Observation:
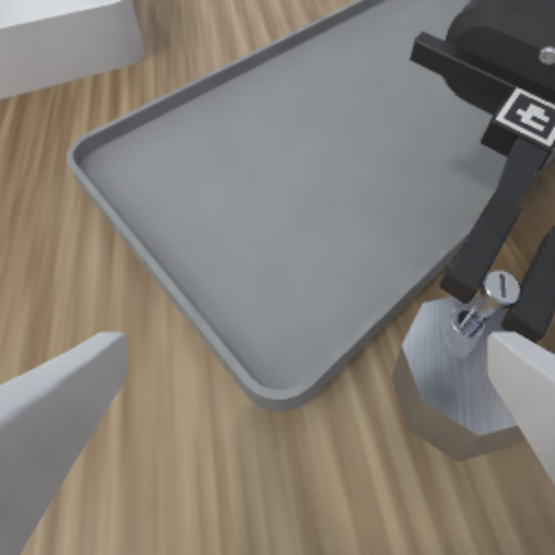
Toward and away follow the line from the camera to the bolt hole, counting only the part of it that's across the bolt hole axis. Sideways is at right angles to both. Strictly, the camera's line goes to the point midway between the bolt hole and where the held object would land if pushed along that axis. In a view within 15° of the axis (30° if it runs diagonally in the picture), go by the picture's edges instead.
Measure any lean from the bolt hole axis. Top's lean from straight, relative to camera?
4.5° toward the camera.
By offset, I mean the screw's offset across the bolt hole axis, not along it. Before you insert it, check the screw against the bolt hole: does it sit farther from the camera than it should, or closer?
Closer
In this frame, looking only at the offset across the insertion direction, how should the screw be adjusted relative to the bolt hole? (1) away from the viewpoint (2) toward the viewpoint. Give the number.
1
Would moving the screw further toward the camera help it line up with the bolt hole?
No
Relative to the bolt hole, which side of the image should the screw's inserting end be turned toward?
Right
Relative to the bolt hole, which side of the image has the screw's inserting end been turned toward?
Left
